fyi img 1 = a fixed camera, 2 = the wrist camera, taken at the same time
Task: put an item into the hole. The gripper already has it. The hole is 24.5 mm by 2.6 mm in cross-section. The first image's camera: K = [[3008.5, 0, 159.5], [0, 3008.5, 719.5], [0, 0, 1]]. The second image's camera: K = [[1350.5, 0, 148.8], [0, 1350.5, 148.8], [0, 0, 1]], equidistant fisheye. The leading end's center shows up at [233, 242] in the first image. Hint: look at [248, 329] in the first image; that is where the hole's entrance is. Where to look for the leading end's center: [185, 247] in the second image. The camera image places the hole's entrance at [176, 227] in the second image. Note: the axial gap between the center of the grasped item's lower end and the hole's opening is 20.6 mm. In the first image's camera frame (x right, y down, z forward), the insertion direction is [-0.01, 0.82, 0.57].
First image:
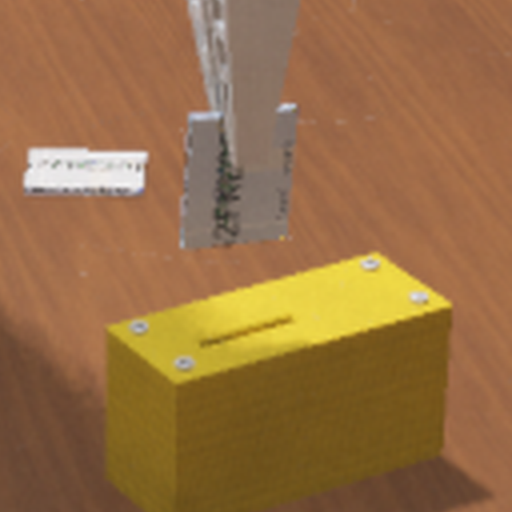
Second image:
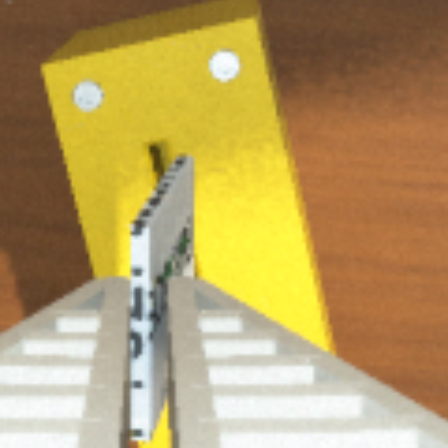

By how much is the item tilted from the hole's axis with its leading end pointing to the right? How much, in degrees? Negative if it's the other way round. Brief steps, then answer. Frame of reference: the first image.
Leading end at [233, 242]
10 mm back along its center line: [236, 202]
If it were straight, that would be at [234, 200]
The difference has a component of 2.2 px to the right
At about 4.61 px/mm, that's 2.2 / 4.61 = 0.5 mm
Its tail end leans asin(0.5 / 10) = 3° that way, so its leading end points to the left
Answer: -3
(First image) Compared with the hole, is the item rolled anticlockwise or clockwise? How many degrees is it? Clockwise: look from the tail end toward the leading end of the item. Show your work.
Across its leading end, its midline runs from [181, 248] to [285, 236]
Matched to the hole, that would run from [186, 255] to [279, 230]
So it's rolled about 13° clockwise
Answer: 13 degrees clockwise
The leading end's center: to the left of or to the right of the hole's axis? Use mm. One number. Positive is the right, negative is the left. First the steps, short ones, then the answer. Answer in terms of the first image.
Leading end at [233, 242], hole at [248, 329]
Gap along the axis ≈ 20.6 mm
Pushed straight in, it lands at [231, 326]
Its miss has a component of 16.5 px to the left
Scale that way ≈ 4.5 px/mm
Offset = 16.5 / 4.5 = 3.7 mm
Answer: -3.7
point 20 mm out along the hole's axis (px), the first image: [250, 248]
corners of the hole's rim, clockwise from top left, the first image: [198, 340], [291, 314], [297, 319], [204, 345]
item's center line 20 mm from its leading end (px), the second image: [159, 300]
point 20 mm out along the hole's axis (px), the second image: [166, 268]
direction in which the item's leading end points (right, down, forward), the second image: [0.17, -0.22, 0.96]
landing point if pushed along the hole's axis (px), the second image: [193, 207]
